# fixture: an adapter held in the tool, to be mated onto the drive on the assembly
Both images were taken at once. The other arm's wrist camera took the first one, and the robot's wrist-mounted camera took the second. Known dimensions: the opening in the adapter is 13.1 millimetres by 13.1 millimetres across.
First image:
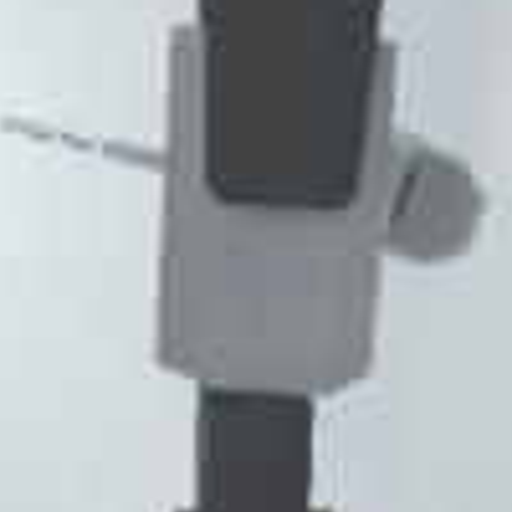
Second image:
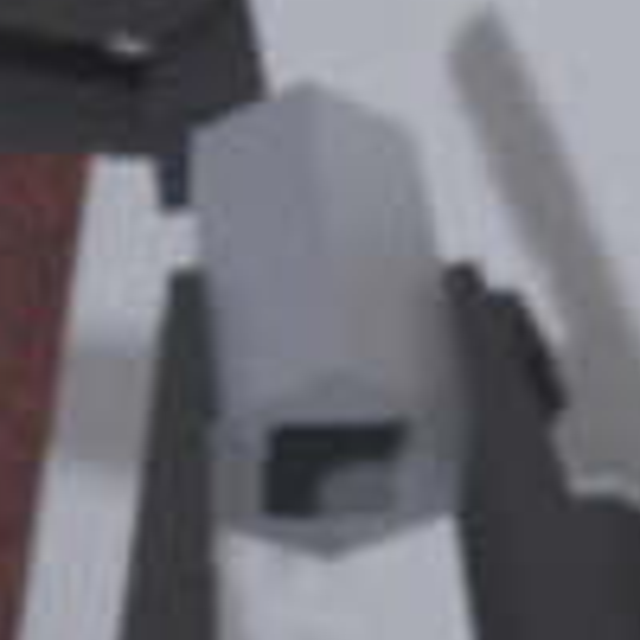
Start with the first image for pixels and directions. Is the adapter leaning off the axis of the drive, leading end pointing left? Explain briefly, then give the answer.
Leading end at [263, 369]
10 mm back along its center line: [269, 289]
If it were straight, that would be at [265, 288]
The difference has a component of 4.0 px right
At about 8.28 px/mm, that's 4.0 / 8.28 = 0.5 mm
Its tail end leans asin(0.5 / 10) = 3° that way, so its leading end points left
Answer: yes
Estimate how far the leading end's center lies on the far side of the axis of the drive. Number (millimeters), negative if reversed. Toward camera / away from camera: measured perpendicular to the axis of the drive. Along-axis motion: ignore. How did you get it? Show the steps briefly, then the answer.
The first image: leading end at [263, 369], drive at [253, 393]
The second image: leading end at [300, 178], drive at [214, 163]
Let g be the gap along the axis, d the offset away from the first image's camera, and s the offset to the right in the first image
s ≈ 1.1 mm
In the first image it looks 2.9 mm out along the axis: 0.97 g + 0.23 d = 2.9
In the second image it looks 8.9 mm across the axis (right is positive): 0.98 d - 0.19 s = 8.9
Solving: g = 0.8 mm, d = 9.3 mm
Answer: 9.3
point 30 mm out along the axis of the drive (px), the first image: [258, 132]
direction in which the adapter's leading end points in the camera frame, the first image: [-0.04, 0.95, 0.32]
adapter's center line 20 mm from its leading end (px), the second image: [317, 308]
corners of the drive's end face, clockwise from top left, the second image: [152, 118], [274, 110], [274, 207], [157, 214]
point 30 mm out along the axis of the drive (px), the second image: [238, 355]
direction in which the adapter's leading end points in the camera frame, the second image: [-0.01, -0.67, 0.74]
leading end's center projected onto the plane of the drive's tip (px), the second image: [299, 174]
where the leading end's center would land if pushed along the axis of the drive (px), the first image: [263, 376]
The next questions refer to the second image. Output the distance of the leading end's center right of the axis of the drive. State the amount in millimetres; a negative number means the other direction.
8.8
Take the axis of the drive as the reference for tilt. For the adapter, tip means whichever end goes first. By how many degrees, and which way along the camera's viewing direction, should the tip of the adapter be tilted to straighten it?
2° away from the camera
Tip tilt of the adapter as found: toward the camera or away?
As found, the tip is tilted 2° toward the camera.
